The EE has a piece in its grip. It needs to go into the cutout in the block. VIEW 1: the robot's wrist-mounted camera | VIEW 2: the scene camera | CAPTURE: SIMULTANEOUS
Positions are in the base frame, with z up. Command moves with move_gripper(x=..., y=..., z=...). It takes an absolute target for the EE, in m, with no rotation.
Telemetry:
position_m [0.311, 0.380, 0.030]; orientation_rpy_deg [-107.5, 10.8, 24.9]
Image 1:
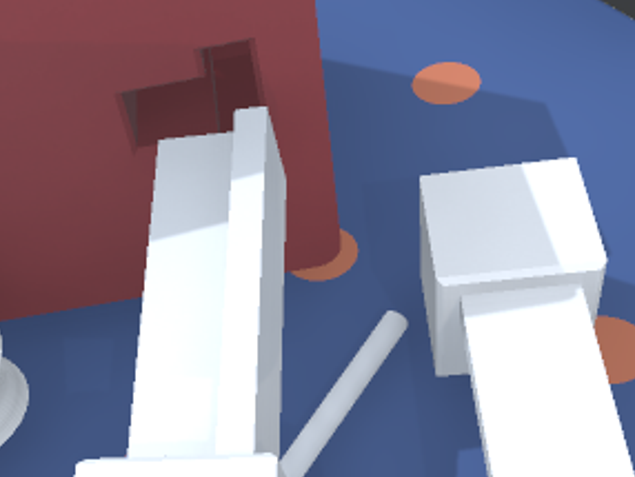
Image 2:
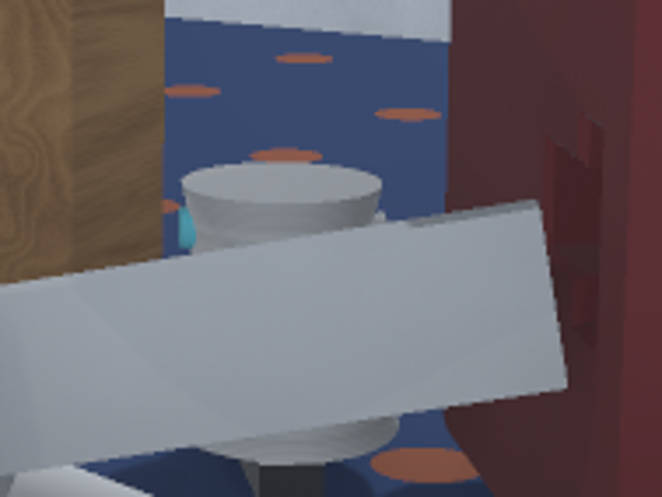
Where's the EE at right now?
[0.311, 0.380, 0.030]
